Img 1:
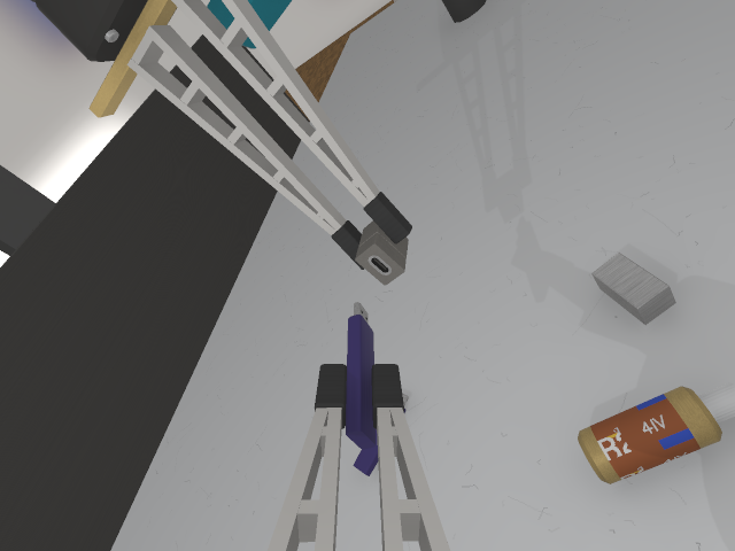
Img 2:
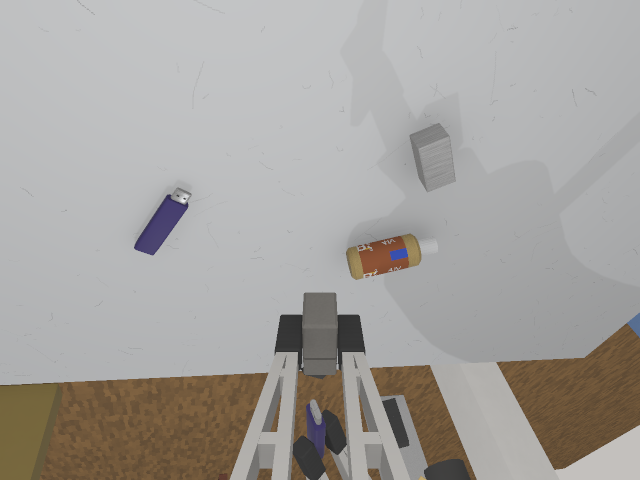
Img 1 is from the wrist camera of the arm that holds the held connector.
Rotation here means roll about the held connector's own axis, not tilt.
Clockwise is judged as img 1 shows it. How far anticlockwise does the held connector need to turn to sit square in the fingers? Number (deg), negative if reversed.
-25
